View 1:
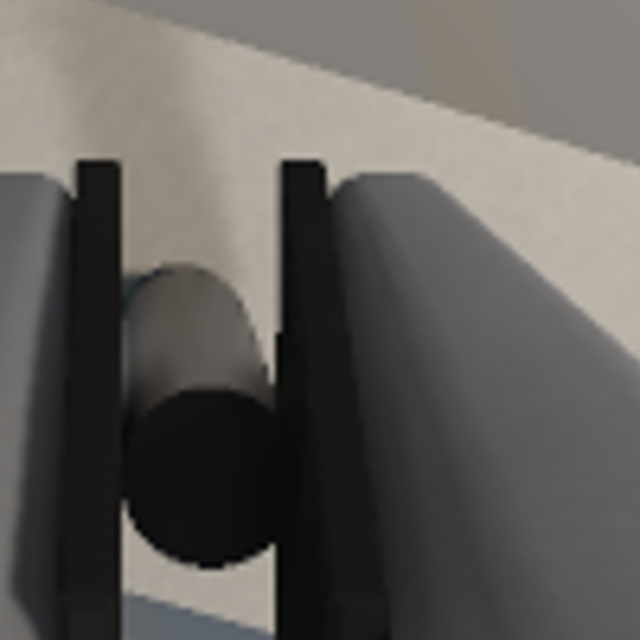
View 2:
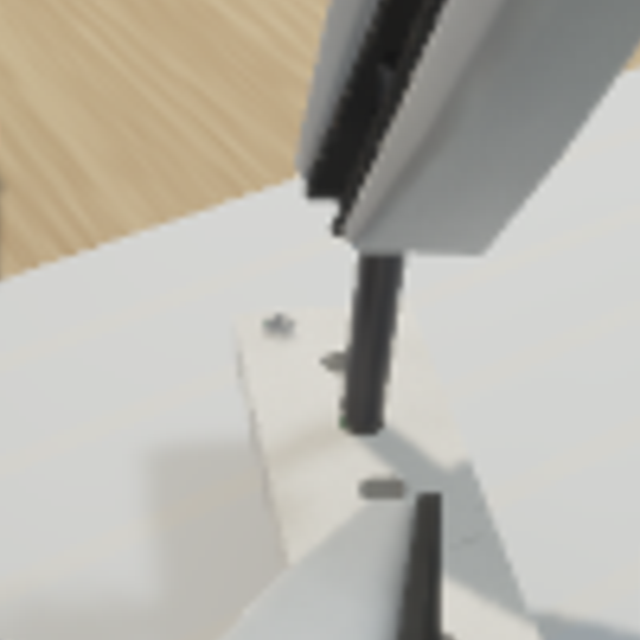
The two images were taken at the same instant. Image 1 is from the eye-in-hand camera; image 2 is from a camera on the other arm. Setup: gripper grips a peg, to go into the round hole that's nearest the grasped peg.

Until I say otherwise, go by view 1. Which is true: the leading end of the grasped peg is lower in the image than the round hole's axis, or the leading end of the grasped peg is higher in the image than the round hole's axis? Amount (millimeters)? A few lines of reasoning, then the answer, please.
Leading end at [186, 333], round hole at [179, 330]
Gap along the axis ≈ 1.8 mm
Pushed straight in, it lands at [178, 329]
Its miss has a component of 0.8 px toward the top of the picture
Scale that way ≈ 23.28 px/mm
Offset = 0.8 / 23.28 = 0.0 mm
So: 0.0 mm
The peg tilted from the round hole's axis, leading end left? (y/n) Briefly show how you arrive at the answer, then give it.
Leading end at [186, 333]
30 mm back along its center line: [199, 409]
If it were straight, that would be at [340, 406]
The difference has a component of 139.2 px left
At about 28.03 px/mm, that's 139.2 / 28.03 = 5.0 mm
Its tail end leans asin(5.0 / 30) = 10° that way, so its leading end points right
So: no
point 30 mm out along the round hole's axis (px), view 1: [330, 401]
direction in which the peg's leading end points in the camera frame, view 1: [0.00, 0.01, 1.00]
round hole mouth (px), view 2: [361, 422]
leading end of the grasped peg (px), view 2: [362, 410]
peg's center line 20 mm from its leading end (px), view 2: [379, 279]
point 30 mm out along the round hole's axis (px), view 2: [367, 200]
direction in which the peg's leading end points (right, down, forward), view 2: [-0.15, 0.75, 0.64]
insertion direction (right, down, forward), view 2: [-0.06, 0.84, 0.53]
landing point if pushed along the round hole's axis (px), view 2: [361, 423]
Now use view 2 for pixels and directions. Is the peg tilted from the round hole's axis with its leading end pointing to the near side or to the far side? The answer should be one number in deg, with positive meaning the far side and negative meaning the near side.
8
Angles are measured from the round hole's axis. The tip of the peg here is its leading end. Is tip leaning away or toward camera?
away
